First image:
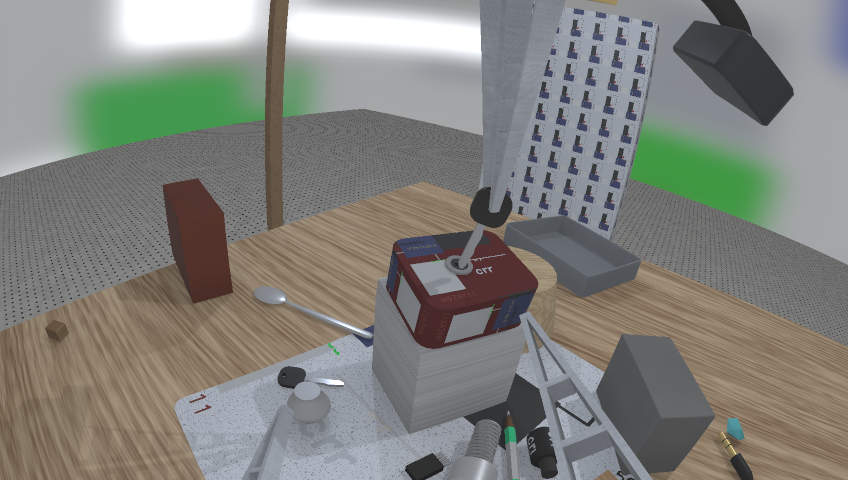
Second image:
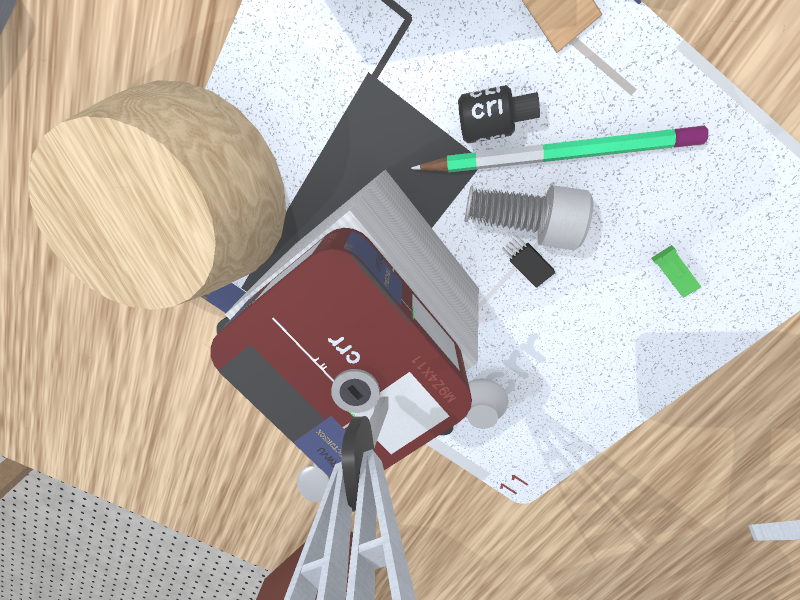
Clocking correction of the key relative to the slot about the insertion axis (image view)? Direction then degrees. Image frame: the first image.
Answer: CCW 31 deg
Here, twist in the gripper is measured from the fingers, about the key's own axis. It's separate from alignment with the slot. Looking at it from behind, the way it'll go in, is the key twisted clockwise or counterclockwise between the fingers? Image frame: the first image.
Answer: clockwise
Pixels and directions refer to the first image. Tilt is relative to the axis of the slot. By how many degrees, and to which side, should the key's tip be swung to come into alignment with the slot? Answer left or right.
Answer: 9 degrees, right
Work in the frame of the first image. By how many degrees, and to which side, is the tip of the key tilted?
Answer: 9° to the left
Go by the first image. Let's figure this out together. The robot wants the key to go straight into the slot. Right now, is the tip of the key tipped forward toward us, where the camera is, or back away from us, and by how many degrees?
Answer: Forward toward us, 7 degrees.
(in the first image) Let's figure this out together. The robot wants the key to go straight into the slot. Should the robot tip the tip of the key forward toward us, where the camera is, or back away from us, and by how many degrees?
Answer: Back away from us, 7 degrees.
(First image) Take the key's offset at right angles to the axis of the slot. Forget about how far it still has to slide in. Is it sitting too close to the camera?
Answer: Yes
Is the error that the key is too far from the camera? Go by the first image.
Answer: No
